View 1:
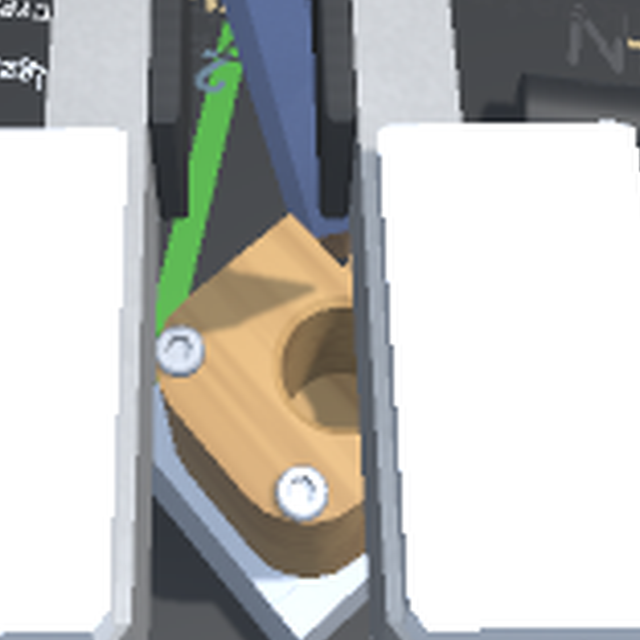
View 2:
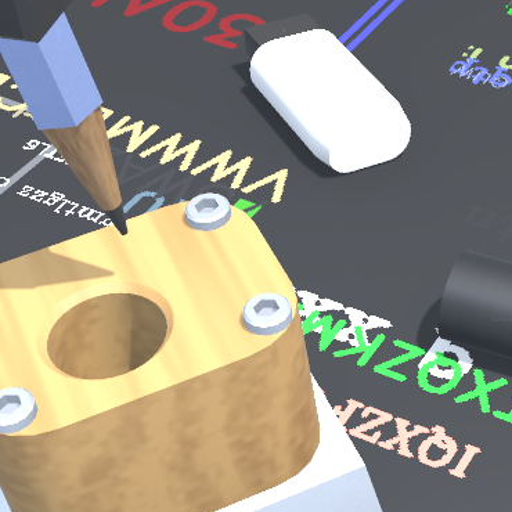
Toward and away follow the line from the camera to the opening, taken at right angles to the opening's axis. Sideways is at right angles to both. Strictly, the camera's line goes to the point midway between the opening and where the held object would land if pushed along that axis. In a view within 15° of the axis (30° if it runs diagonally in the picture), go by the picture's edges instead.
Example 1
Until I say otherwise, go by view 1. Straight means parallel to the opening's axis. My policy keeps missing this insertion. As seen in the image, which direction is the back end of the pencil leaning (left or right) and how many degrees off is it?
Left, 5.2 degrees
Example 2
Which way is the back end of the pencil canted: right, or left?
It's canted left.
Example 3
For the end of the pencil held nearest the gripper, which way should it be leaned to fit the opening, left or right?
right
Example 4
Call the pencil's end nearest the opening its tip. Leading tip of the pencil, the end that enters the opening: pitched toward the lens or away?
Away
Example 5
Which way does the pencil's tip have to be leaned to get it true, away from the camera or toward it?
Toward
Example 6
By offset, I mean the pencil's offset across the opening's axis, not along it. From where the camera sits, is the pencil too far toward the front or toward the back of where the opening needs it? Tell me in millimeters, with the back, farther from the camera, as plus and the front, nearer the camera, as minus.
+10.6 mm
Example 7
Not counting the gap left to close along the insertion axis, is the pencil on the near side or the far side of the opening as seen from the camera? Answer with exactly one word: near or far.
far
